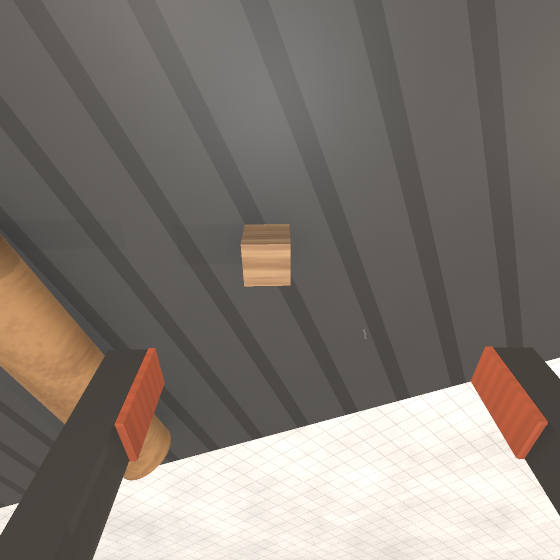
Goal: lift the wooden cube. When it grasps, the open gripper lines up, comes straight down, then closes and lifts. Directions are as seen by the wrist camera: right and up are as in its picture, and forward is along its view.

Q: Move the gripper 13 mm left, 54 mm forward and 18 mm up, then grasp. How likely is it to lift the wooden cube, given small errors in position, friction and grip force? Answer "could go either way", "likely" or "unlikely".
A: unlikely
